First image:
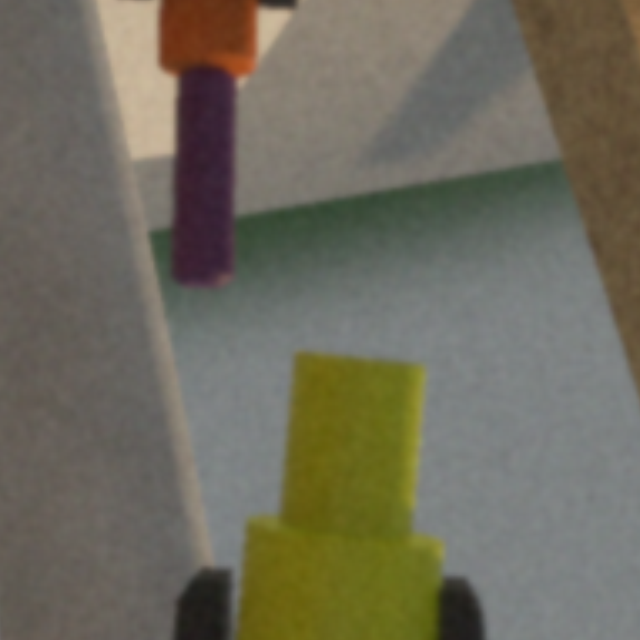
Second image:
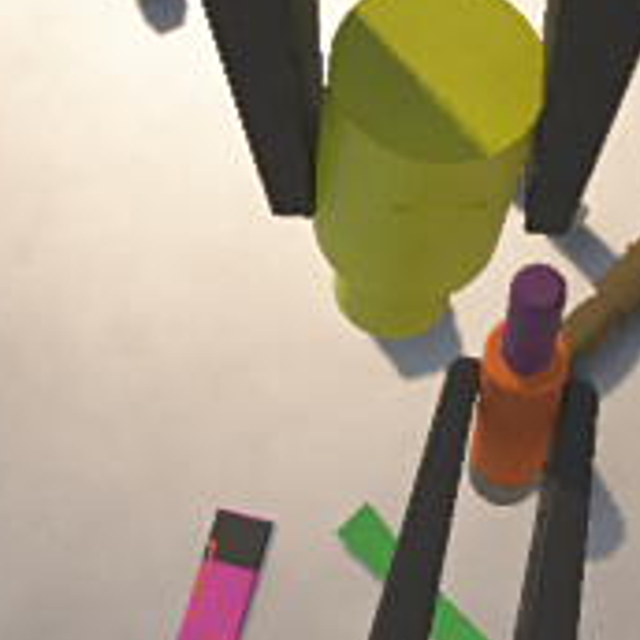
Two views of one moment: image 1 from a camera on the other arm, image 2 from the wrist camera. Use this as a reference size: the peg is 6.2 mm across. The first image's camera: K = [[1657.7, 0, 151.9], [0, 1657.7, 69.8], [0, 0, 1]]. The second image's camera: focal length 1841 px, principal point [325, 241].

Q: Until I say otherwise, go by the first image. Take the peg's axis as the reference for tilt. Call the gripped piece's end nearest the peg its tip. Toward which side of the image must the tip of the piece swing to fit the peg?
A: Left
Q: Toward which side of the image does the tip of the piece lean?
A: Right
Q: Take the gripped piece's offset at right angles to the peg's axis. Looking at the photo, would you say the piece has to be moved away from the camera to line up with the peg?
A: Yes
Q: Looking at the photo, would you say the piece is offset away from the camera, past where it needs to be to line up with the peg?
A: No
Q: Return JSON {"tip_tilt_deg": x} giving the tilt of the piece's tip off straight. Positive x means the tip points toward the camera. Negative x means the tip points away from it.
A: {"tip_tilt_deg": 5}
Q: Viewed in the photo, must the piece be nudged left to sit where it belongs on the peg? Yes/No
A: Yes
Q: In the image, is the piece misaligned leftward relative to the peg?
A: No
